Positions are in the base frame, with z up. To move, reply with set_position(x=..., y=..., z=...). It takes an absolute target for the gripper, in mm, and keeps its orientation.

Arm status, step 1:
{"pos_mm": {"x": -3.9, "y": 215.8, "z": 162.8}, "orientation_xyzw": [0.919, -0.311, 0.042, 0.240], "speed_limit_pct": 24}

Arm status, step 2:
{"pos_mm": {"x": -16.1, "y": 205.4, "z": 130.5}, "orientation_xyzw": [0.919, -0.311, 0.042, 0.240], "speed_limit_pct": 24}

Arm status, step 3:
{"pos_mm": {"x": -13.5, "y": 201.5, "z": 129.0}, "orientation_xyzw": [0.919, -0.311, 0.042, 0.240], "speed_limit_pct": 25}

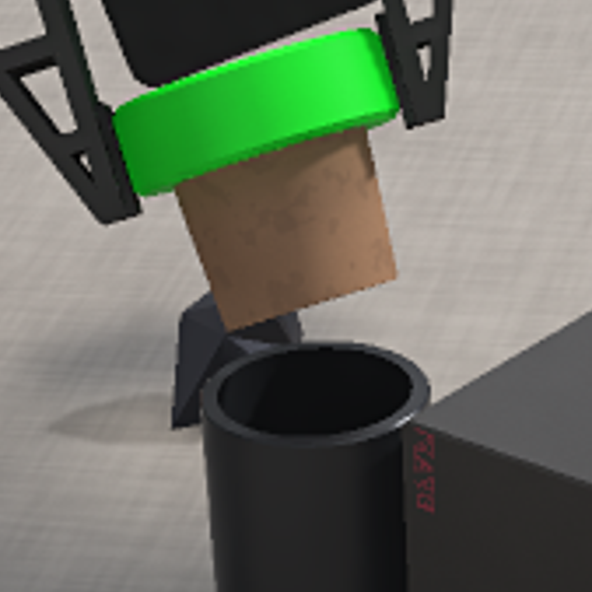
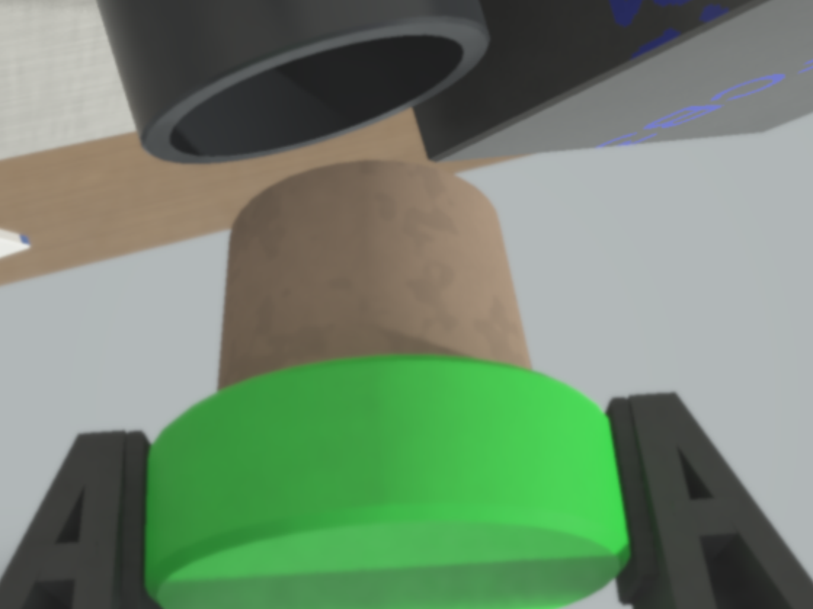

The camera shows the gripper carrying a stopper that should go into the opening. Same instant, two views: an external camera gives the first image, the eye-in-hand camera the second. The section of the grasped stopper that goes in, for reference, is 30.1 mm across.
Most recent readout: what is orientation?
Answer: [0.919, -0.311, 0.042, 0.240]

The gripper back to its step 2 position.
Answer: set_position(x=-16.1, y=205.4, z=130.5)

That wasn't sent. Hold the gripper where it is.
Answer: set_position(x=-13.5, y=201.5, z=129.0)
